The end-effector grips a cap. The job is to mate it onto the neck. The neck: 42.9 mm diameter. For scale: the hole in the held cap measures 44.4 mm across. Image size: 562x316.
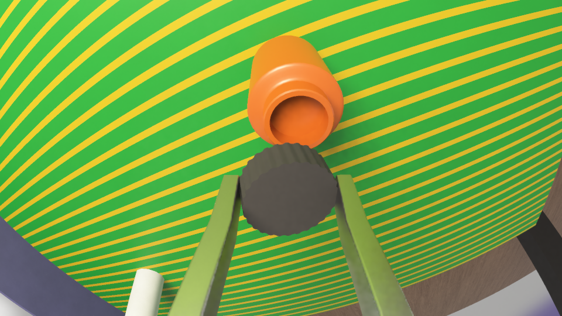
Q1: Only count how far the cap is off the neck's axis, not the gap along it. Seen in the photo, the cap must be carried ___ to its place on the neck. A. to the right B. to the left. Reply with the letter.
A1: A
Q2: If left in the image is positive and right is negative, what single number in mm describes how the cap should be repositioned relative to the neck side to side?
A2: -13.3 mm
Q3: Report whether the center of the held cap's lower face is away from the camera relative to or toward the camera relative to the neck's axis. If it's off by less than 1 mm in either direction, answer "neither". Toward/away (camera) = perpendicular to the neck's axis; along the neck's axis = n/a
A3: Away
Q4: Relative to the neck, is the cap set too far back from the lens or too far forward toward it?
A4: Too far back from the lens, 16.0 mm.
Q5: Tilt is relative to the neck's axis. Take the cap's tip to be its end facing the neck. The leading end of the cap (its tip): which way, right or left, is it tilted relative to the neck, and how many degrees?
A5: Left, 9°
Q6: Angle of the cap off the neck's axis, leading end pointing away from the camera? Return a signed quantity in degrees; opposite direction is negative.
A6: 2
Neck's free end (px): (299,122)
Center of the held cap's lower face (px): (284,181)
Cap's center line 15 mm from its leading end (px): (290,200)
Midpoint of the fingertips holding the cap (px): (287,186)
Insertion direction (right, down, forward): [-0.05, -0.60, 0.80]
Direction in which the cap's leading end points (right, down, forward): [-0.20, -0.54, 0.81]
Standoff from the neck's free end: 31.9 mm
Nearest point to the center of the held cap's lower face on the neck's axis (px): (306,154)
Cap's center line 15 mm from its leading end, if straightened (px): (286,201)
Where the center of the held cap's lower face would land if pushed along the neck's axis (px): (281,148)
